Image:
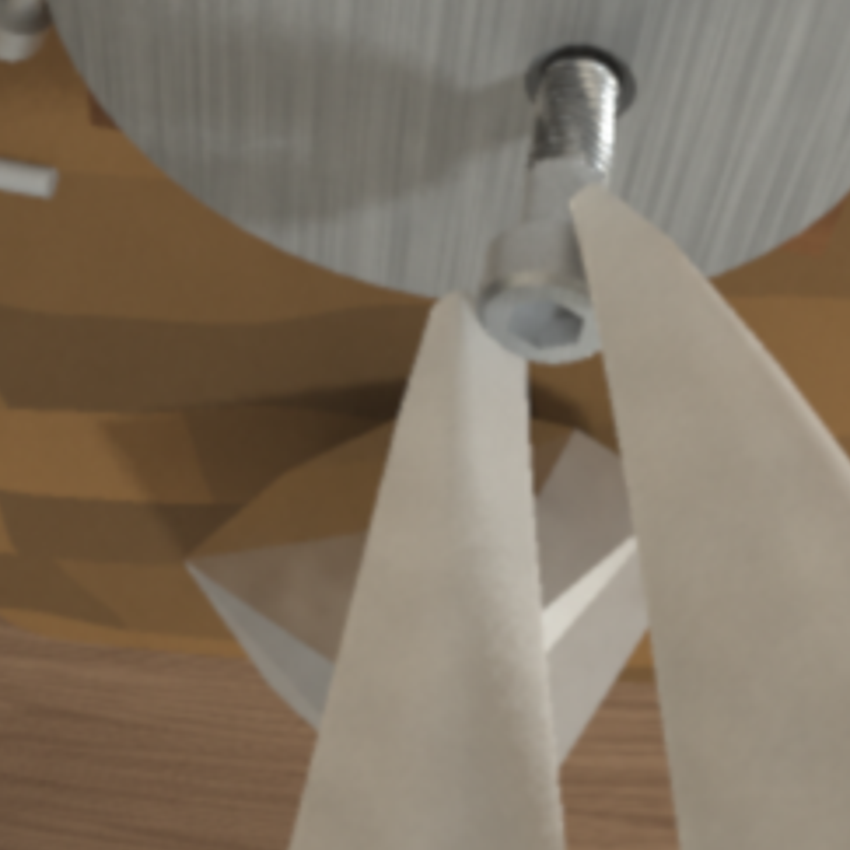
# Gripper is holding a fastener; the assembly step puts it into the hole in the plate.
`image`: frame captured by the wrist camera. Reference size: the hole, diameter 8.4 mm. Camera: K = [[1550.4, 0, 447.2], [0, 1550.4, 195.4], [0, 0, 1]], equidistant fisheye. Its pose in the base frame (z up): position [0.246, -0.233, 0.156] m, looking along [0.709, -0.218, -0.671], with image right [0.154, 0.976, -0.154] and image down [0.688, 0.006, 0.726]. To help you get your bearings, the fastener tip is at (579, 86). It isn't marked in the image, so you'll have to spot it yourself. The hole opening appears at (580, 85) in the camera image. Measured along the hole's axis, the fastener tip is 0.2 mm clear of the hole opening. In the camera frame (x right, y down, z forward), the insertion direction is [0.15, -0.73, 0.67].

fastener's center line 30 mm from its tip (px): (546, 321)
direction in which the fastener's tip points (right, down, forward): [0.15, -0.72, 0.67]
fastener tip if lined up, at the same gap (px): (580, 87)
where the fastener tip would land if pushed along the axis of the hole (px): (579, 85)
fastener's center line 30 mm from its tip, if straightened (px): (545, 322)
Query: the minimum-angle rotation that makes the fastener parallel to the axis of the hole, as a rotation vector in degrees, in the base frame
[0, 0, 0]
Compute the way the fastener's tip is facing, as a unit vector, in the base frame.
[0.00, 0.00, -1.00]
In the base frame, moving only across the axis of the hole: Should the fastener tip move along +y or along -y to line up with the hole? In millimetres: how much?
0.0 mm
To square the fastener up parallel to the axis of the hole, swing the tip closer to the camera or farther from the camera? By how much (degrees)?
closer, 0.2 deg
